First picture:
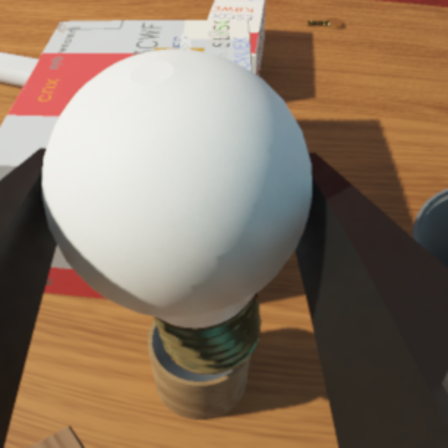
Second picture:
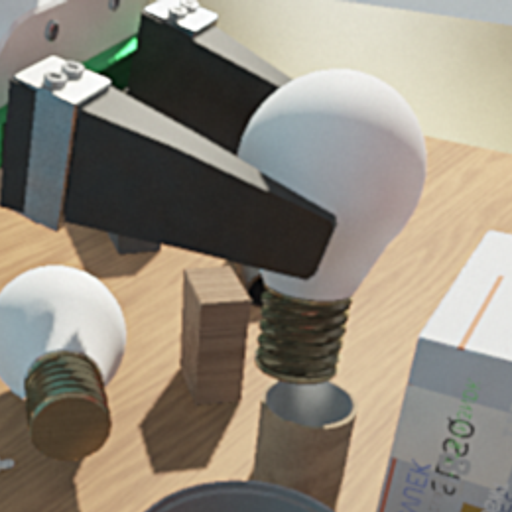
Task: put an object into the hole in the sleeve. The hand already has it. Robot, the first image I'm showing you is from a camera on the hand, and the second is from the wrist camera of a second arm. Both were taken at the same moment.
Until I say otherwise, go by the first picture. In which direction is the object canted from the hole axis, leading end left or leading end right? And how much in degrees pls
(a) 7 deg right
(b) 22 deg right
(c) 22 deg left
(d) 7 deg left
a

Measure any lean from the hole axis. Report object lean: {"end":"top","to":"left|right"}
{"end":"top","to":"left"}

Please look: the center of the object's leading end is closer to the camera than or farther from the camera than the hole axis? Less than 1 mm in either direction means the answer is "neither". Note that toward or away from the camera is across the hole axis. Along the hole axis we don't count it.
Closer

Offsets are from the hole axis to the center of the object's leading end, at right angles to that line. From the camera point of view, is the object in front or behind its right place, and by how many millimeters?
In front, 4.9 mm

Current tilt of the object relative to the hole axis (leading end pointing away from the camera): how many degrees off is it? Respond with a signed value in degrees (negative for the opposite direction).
0

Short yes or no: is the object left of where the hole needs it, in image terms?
No

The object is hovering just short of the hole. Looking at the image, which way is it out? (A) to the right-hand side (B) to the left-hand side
A
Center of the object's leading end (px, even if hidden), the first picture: (212, 333)
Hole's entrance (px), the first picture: (199, 339)
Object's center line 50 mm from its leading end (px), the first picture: (182, 206)
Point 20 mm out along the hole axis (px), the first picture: (198, 302)
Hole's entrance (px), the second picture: (309, 400)
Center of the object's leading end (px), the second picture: (295, 367)
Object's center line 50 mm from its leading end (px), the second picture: (325, 196)
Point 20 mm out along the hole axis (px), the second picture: (318, 343)
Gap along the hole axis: 1.23 cm
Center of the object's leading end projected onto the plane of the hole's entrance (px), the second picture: (290, 401)
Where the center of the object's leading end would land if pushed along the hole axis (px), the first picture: (211, 354)

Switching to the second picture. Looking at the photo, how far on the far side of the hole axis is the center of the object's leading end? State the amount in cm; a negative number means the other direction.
-0.20

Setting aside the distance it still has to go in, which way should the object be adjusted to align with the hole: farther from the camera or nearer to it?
Farther
